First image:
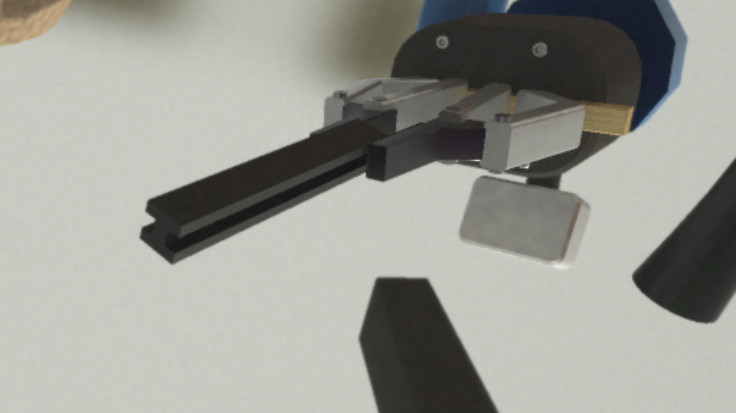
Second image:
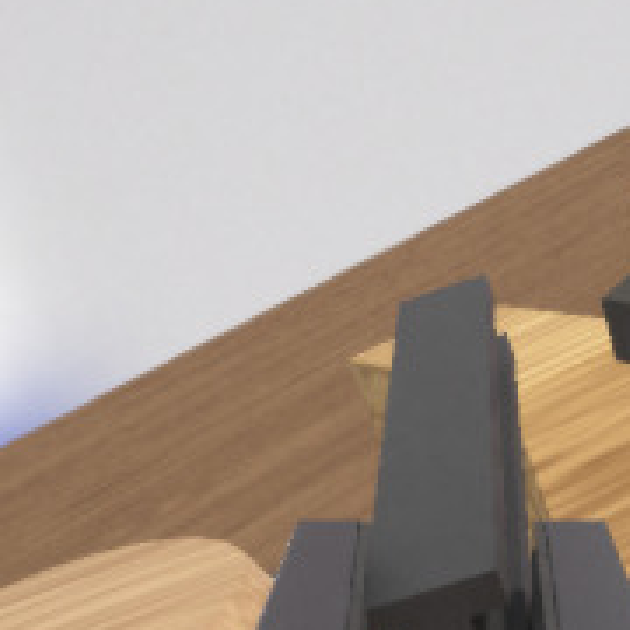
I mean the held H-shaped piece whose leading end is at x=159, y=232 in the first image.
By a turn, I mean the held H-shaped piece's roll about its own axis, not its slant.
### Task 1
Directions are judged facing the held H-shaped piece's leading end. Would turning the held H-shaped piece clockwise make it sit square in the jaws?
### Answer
No
